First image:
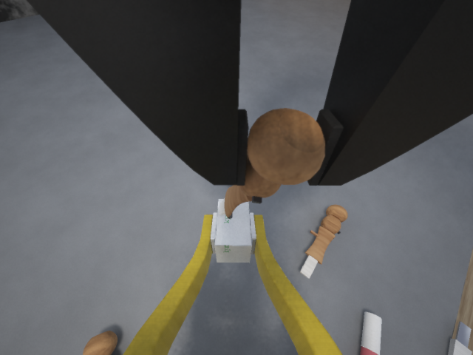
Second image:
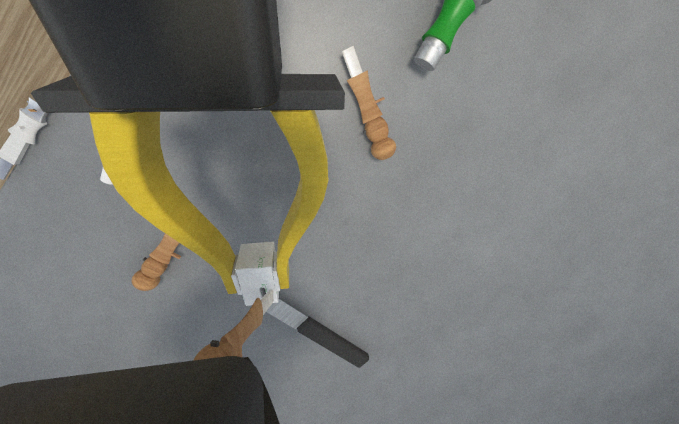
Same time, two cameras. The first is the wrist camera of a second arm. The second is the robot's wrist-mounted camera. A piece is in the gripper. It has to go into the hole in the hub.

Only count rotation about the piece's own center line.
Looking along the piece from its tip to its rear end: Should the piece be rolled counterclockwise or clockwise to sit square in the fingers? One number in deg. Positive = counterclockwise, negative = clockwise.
-4
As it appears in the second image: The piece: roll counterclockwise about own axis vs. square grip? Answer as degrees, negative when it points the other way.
-4
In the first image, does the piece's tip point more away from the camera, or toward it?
away
